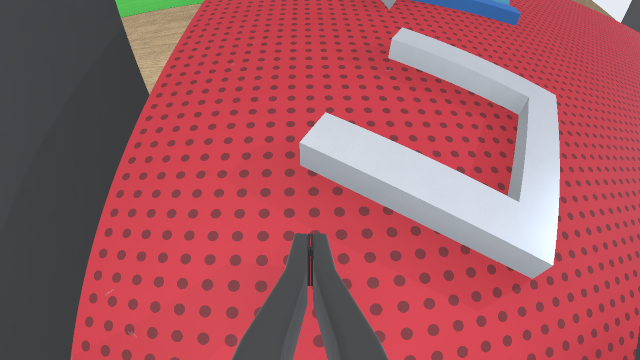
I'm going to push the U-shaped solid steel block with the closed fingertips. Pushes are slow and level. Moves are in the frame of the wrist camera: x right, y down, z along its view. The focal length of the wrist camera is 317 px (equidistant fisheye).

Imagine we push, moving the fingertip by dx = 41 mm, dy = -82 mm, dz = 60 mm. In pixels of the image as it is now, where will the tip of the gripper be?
(376, 102)

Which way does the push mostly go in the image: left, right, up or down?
up

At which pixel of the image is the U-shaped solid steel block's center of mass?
(482, 130)

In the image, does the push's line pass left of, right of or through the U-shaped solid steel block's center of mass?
Left of it

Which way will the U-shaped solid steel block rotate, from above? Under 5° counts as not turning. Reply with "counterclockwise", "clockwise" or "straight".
clockwise

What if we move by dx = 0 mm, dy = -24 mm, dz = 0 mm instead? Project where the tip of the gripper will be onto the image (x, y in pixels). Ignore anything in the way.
(310, 196)

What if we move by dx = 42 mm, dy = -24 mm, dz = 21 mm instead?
(394, 194)
